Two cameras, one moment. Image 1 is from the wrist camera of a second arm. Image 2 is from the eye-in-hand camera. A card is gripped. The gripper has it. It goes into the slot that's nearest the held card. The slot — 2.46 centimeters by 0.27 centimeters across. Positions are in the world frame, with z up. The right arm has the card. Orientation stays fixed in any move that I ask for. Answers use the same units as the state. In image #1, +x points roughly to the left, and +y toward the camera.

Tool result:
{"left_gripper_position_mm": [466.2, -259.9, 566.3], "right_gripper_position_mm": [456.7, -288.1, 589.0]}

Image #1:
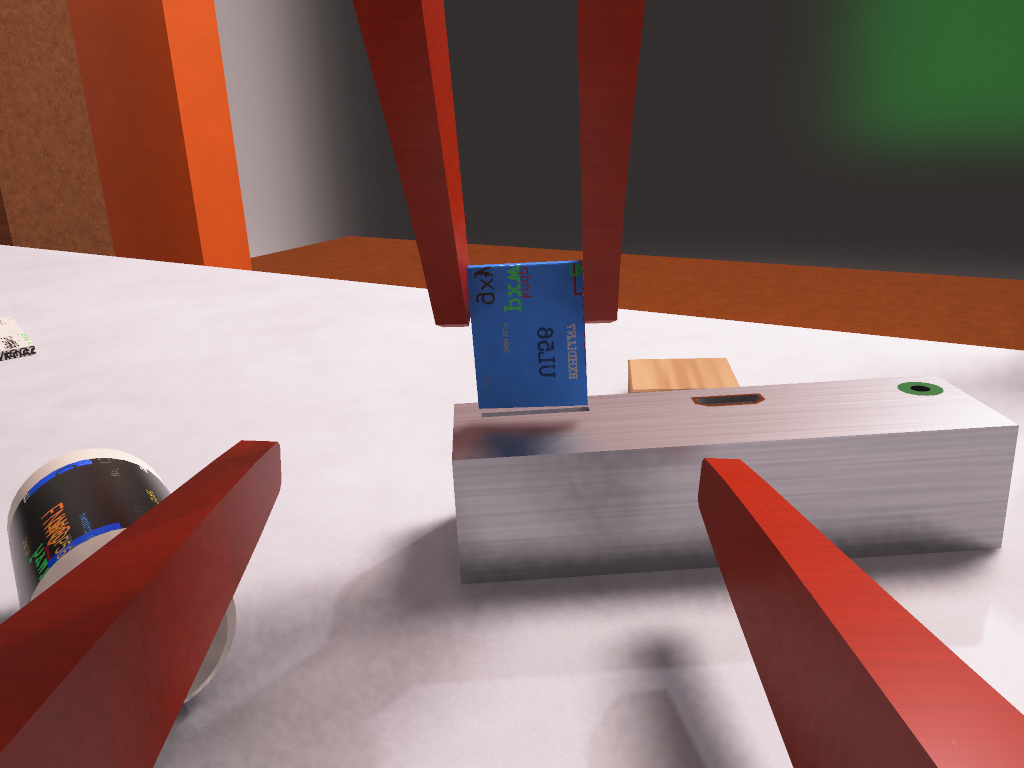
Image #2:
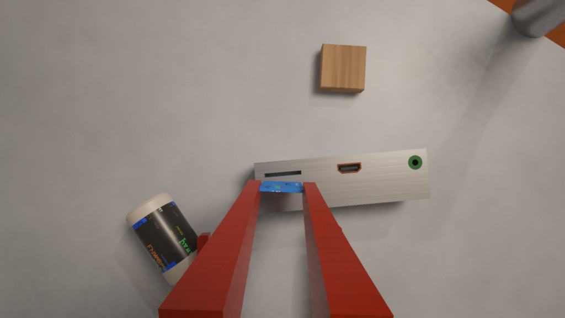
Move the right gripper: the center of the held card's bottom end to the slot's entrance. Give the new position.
[456.0, -293.8, 585.3]
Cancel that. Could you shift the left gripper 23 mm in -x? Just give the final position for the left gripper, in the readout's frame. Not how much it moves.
[443.2, -259.9, 566.3]
